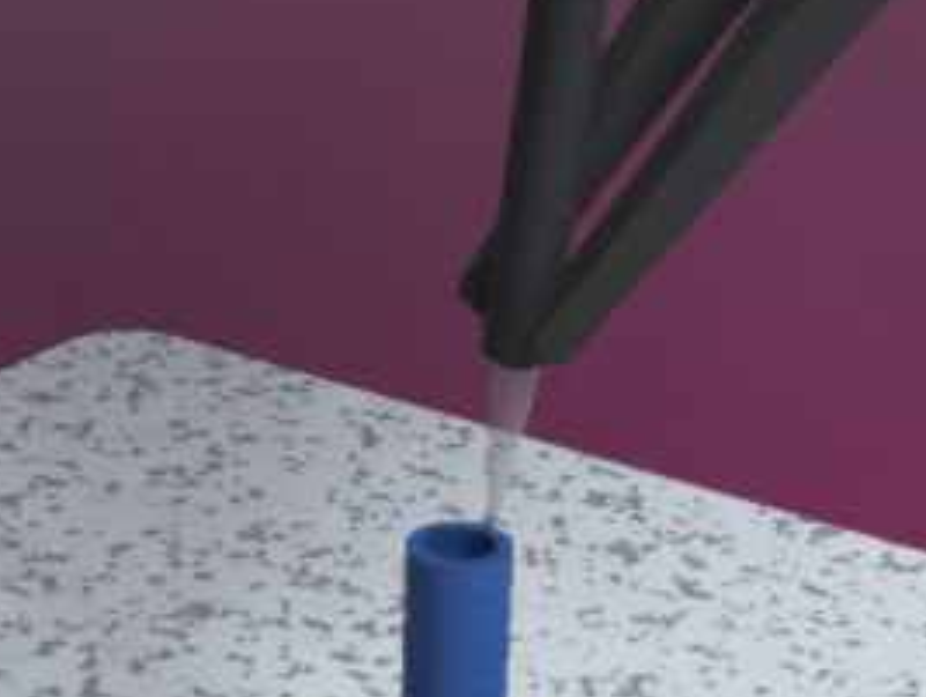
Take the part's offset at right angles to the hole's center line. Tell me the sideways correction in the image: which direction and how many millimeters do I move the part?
Left, 3.6 mm
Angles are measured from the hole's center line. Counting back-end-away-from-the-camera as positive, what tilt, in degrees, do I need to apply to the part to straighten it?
4 degrees
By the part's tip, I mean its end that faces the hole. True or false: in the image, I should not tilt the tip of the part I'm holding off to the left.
True
